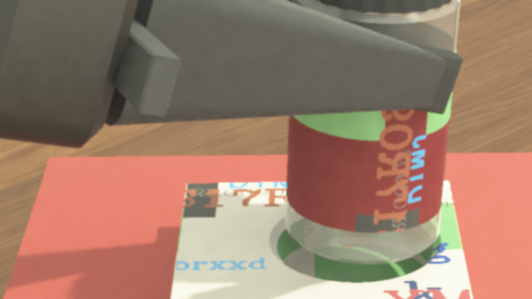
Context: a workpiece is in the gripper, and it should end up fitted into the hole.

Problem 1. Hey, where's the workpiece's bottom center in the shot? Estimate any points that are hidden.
[361, 231]
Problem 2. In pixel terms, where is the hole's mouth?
[355, 239]
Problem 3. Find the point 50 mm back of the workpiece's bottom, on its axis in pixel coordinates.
[372, 57]
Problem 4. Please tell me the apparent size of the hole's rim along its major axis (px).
156 px
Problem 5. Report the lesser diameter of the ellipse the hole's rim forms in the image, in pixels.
76 px
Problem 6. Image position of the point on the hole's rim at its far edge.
[355, 202]
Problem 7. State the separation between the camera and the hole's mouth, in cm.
39.8 cm
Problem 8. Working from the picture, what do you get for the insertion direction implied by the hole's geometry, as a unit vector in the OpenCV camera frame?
[0.00, 0.86, 0.51]
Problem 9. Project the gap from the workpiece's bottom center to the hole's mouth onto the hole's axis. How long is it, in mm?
2.4 mm
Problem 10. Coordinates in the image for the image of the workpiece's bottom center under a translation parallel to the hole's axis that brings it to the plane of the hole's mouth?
[361, 238]
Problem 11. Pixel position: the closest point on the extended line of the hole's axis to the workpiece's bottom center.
[355, 231]
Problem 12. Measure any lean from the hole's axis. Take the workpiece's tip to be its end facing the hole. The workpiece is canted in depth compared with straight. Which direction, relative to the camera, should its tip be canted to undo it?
Away from the camera
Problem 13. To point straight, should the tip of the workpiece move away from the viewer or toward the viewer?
away
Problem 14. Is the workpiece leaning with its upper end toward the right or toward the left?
Its upper end is leaning toward the right.
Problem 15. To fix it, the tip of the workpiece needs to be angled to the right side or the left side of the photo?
It needs to be angled to the right side.
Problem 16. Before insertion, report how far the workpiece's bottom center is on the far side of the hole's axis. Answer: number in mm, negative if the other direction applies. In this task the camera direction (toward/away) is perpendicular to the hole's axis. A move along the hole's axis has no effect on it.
0.1
